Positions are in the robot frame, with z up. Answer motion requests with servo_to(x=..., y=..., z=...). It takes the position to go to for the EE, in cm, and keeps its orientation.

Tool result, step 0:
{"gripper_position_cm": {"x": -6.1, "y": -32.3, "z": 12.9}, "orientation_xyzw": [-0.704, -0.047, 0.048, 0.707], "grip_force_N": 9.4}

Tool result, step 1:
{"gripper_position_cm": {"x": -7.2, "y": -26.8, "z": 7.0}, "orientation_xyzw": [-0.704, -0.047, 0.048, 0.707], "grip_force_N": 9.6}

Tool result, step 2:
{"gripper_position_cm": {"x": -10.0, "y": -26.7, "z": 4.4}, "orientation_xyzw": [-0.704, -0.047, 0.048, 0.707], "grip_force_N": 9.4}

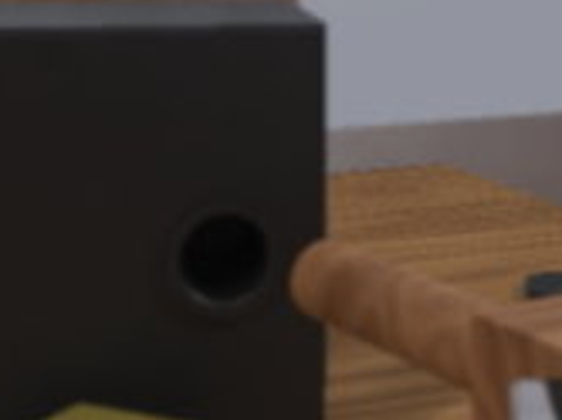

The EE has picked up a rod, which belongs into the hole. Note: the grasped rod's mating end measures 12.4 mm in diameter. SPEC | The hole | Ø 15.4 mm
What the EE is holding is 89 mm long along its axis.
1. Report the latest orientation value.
[-0.704, -0.047, 0.048, 0.707]

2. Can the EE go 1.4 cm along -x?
servo_to(x=-11.4, y=-26.7, z=4.4)
